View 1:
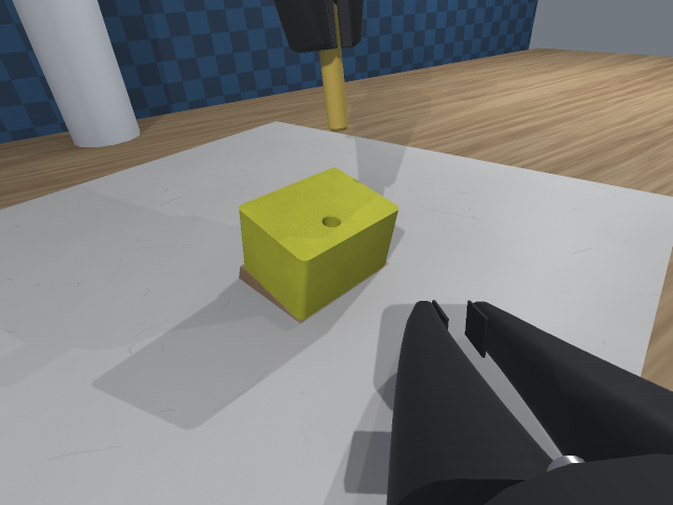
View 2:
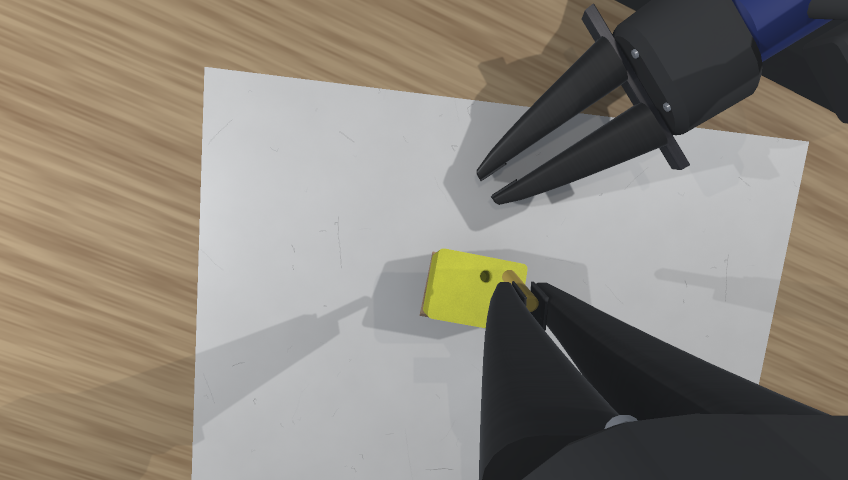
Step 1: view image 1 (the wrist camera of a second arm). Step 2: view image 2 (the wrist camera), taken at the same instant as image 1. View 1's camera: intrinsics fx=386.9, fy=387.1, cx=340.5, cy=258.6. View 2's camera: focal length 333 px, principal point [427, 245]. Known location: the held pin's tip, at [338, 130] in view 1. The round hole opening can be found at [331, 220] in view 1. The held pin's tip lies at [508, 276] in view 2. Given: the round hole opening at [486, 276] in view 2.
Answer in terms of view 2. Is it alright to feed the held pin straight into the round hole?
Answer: Not yet. Tilt the held pin's tail end 18.4° up in the image and 7.1° farther from the camera, pivoting on its tip. Shift the held pin 0.5 mm up in the image and 0.5 mm closer to the camera. Then push it straight in.
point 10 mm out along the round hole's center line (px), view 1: [333, 202]
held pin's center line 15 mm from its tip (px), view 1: [334, 86]
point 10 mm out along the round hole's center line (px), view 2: [490, 276]
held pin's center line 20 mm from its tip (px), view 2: [518, 288]
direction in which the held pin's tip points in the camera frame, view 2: [0.01, -0.22, 0.98]
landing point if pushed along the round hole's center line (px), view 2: [487, 277]
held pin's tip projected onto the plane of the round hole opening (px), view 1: [329, 221]

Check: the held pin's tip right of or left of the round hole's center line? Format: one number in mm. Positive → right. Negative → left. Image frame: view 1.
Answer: -0.7
